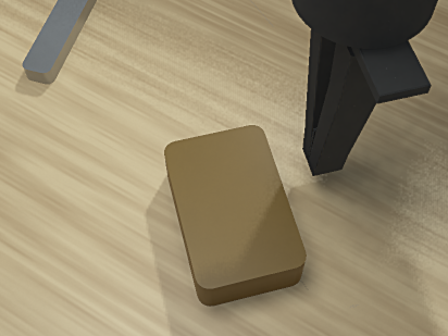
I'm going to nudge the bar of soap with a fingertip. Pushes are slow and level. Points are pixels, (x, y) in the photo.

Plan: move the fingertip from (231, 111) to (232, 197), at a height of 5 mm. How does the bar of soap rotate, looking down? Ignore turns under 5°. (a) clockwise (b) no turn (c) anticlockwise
b
